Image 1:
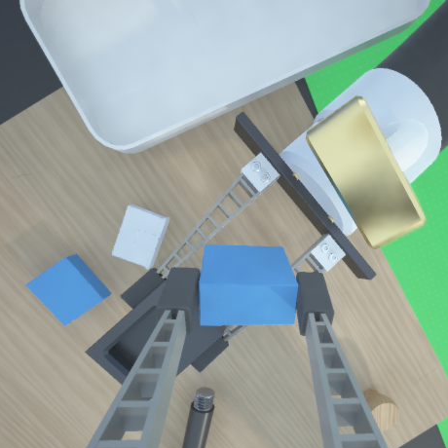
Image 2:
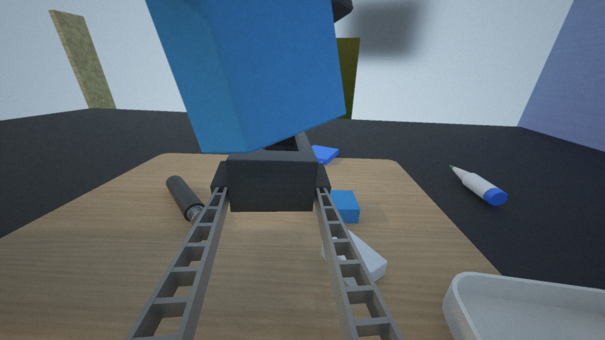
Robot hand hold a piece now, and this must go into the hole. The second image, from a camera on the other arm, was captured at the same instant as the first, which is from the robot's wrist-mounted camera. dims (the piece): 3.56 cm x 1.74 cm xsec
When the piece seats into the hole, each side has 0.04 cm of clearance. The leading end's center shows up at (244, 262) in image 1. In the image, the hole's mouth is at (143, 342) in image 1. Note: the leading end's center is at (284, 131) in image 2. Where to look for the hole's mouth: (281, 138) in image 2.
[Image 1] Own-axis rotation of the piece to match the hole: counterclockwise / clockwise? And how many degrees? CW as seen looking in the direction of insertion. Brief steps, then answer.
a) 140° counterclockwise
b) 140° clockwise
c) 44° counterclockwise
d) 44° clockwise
Across its leading end, its midline runs from (205, 261) to (281, 263)
Matched to the hole, that would run from (216, 285) to (272, 239)
So it's rolled about 44° clockwise
=> c

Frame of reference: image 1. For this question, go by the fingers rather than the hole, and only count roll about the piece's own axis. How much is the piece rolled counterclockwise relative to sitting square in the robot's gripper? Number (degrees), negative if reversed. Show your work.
Across its leading end, its midline runs from (205, 261) to (281, 263)
Square in the fingers, that would run from (205, 262) to (281, 263)
So it's rolled about 1° clockwise
=> -1

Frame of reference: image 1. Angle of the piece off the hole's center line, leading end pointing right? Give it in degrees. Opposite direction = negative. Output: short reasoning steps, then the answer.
Leading end at (244, 262)
30 mm back along its center line: (248, 294)
If it were straight, that would be at (242, 271)
The difference has a component of 4.5 px right
At about 2.63 px/mm, that's 4.5 / 2.63 = 1.7 mm
Its rear end leans asin(1.7 / 30) = 3° that way, so its leading end points left
=> -3

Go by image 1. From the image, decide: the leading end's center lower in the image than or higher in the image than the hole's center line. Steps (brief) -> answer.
Leading end at (244, 262), hole at (143, 342)
Gap along the axis ≈ 25.0 mm
Pushed straight in, it lands at (245, 257)
Its miss has a component of 82.4 px up in the image
Scale that way ≈ 1.82 px/mm
Offset = 82.4 / 1.82 = 45.3 mm
=> Higher

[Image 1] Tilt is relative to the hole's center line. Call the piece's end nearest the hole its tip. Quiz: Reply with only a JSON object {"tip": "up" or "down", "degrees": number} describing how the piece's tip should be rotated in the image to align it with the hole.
{"tip": "down", "degrees": 17}

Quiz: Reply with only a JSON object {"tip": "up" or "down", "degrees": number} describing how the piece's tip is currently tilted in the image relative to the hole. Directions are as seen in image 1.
{"tip": "up", "degrees": 17}

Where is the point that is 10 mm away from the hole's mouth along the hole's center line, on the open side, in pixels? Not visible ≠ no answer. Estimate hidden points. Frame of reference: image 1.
(137, 349)

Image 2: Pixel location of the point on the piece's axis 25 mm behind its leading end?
(256, 15)

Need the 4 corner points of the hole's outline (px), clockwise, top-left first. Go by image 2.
(267, 130), (294, 131), (299, 150), (265, 148)

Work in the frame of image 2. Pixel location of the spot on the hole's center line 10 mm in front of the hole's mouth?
(282, 122)

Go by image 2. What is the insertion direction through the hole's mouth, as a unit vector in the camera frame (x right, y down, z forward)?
[-0.08, 0.90, 0.44]

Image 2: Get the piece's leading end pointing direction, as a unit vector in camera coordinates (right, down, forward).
[0.20, 0.93, 0.32]

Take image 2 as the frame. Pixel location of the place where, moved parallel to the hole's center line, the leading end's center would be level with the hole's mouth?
(280, 212)

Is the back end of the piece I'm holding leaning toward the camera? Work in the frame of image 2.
No.

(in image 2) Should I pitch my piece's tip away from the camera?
Yes.
